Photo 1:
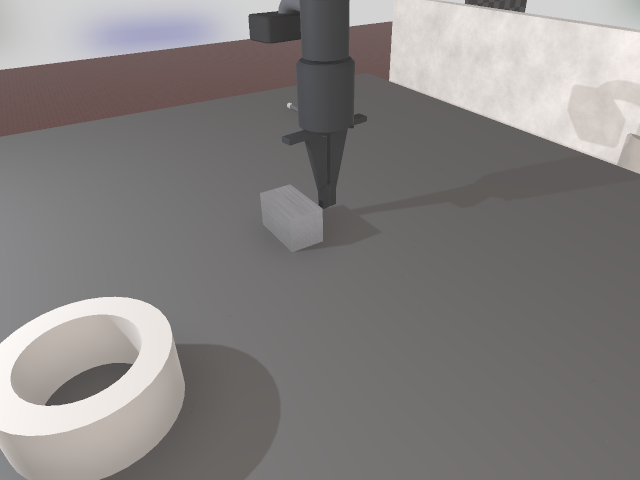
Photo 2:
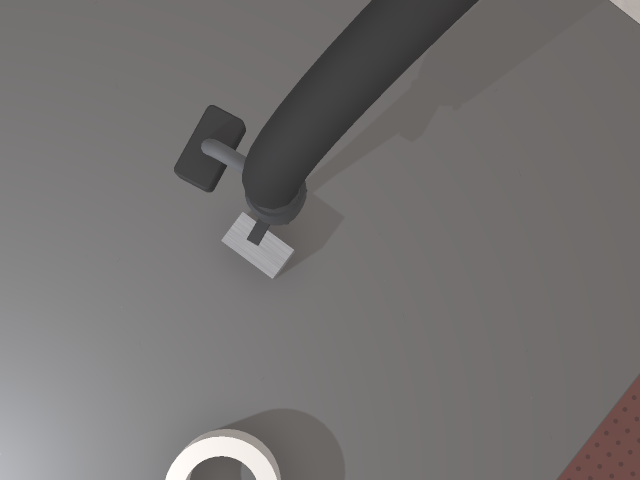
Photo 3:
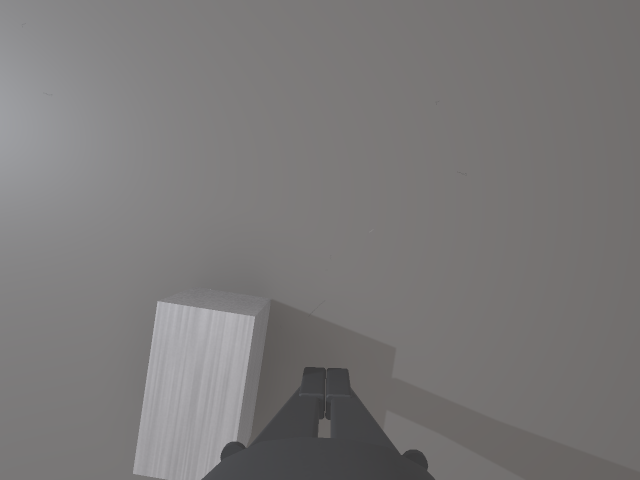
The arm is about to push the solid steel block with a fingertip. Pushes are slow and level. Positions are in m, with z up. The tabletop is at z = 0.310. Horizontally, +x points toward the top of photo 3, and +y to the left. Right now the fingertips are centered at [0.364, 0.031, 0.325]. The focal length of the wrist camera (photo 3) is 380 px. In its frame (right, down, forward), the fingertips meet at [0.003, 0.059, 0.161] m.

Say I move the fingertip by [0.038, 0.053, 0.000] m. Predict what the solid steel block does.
It slides, and turns counterclockwise by about 45° (seen from above).

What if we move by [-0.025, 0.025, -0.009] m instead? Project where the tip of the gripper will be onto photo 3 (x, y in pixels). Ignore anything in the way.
[270, 424]

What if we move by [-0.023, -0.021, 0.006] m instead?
[377, 441]

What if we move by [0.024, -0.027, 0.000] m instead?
[391, 322]
